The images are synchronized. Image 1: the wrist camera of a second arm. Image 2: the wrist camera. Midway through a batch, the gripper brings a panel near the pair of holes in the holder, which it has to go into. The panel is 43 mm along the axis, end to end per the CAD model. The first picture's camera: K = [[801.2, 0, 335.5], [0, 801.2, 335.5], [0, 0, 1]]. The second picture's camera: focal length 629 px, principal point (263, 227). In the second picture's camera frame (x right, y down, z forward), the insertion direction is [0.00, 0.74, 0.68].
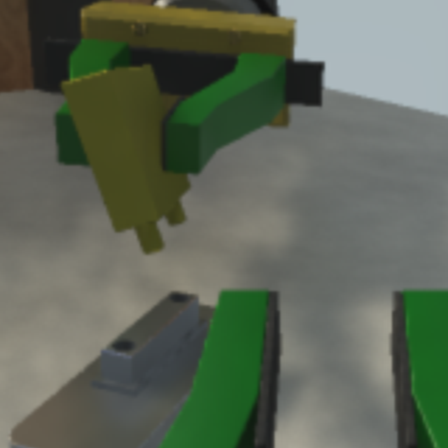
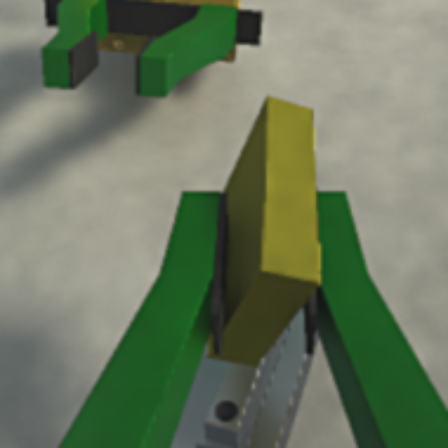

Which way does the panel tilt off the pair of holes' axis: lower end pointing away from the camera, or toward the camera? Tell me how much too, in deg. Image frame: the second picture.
away, 10 degrees

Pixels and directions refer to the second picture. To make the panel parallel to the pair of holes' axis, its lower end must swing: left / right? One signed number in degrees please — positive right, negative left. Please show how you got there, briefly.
Lower end at (227, 290)
30 mm back along its center line: (268, 217)
If it were straight, that would be at (221, 198)
The difference has a component of 45.6 px right
At about 4.63 px/mm, that's 45.6 / 4.63 = 9.8 mm
Its top leans asin(9.8 / 30) = 19° that way, so its lower end points left
So: +19

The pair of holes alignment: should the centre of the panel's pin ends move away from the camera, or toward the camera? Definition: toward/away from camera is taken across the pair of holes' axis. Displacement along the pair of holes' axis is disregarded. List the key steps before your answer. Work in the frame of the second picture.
The second picture: lower end at (227, 290), pair of holes at (246, 359)
The first picture: lower end at (167, 236), pair of holes at (153, 320)
Let g be the gap along the axis, d the offset away from the second picture's camera, and s the offset to the right in the second picture
s ≈ -4.3 mm
In the second picture it looks 17.0 mm out along the axis: 0.58 g + 0.81 d + 0.02 s = 17.0
In the first picture it looks 22.5 mm out along the axis: 0.89 g - 0.45 d + 0.05 s = 22.5
Solving: g = 26.6 mm, d = 2.1 mm
So: toward

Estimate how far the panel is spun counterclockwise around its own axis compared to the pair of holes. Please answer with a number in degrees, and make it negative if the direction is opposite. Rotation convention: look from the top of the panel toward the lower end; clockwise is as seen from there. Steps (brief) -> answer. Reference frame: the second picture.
Across its lower end, its midline runs from (216, 288) to (237, 292)
Matched to the pair of holes, that would run from (217, 285) to (236, 295)
So it's rolled about 17° counterclockwise
So: +17
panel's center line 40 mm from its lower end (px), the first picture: (114, 86)
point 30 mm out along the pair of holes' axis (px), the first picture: (151, 220)
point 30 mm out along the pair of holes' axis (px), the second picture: (244, 286)
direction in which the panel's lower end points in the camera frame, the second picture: [-0.34, 0.59, 0.73]
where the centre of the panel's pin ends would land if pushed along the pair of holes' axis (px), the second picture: (231, 354)
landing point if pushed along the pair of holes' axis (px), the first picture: (168, 324)

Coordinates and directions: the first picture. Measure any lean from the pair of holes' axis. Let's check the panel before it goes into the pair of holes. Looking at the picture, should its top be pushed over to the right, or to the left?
Right

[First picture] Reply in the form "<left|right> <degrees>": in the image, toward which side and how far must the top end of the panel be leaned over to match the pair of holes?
right 18
